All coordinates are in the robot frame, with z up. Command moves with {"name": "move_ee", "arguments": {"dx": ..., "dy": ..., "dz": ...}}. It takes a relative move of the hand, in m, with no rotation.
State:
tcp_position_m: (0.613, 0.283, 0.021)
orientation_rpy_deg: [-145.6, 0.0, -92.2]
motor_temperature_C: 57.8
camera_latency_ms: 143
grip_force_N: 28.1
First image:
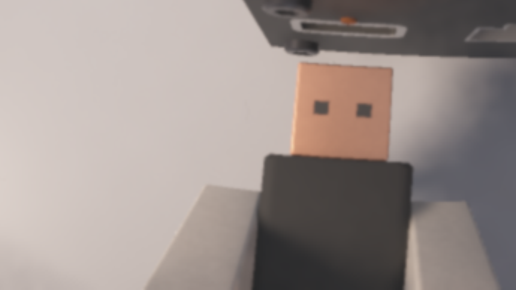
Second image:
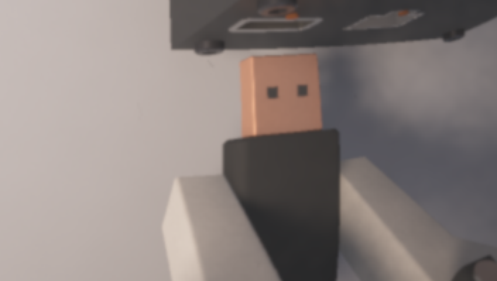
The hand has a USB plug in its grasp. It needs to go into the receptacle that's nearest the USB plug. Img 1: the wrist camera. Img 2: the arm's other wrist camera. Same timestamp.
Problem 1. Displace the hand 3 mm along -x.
{"name": "move_ee", "arguments": {"dx": -0.003, "dy": 0.000, "dz": 0.000}}
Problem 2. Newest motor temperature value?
57.8 C
